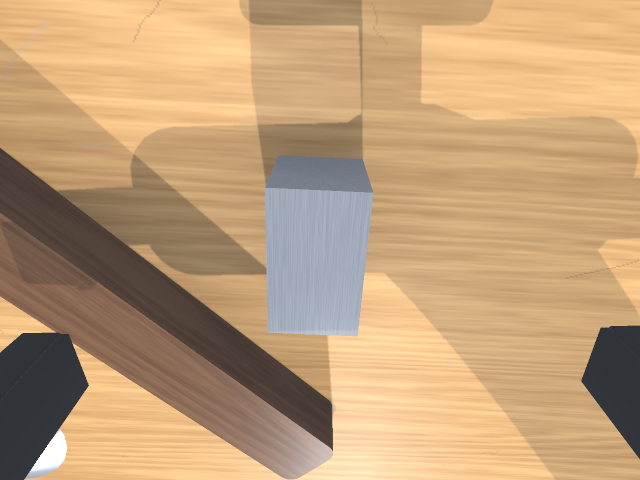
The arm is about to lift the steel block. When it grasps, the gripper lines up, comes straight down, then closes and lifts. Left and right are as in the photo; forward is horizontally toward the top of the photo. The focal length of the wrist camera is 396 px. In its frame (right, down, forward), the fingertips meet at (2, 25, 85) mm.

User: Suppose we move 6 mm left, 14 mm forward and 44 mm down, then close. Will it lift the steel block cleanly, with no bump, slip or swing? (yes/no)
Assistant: yes

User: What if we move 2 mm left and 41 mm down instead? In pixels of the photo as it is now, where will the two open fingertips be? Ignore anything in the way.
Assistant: (146, 264) and (503, 258)

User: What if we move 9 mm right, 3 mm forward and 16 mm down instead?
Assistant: (149, 304) and (589, 298)
